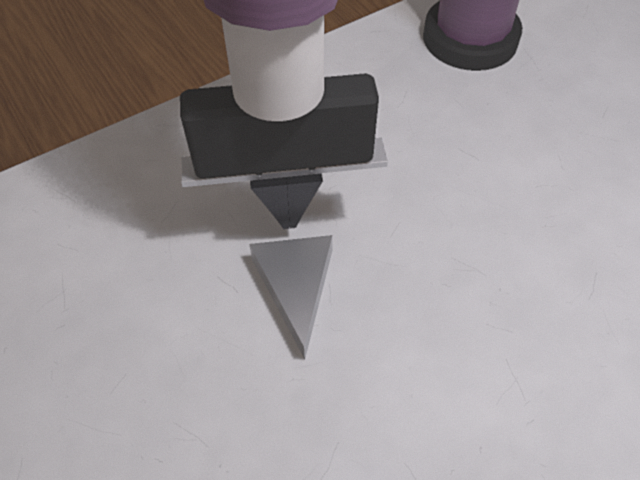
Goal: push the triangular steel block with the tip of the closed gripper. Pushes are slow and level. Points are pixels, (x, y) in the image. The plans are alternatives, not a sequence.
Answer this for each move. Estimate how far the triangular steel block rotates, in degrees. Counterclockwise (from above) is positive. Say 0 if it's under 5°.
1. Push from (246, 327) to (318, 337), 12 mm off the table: 24
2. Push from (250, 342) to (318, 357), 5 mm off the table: 18
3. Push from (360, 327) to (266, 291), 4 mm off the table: -55
